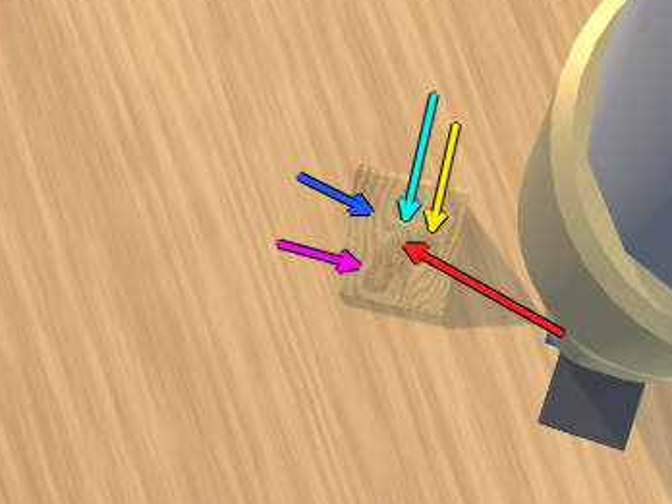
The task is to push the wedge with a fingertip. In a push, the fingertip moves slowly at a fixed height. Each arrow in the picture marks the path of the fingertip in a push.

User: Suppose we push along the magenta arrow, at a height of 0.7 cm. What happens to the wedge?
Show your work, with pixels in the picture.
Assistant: The push goes from [280, 244] to [356, 265].
In the picture, it goes mostly right.
The center of mass is at [405, 229].
The push's line passes below the center of mass.
Pushing right, below the center of mass, turns it counterclockwise.
Answer: It slides, and turns counterclockwise by about 10° (seen from above).
